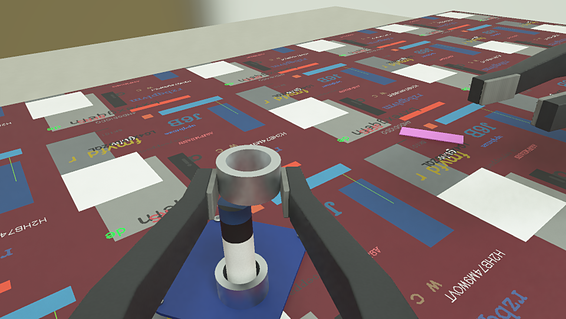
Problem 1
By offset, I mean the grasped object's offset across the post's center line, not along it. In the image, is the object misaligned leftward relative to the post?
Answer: No
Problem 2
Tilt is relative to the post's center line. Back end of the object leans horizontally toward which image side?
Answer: Right
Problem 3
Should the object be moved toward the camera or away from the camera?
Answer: away from the camera
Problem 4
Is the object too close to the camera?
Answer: Yes.
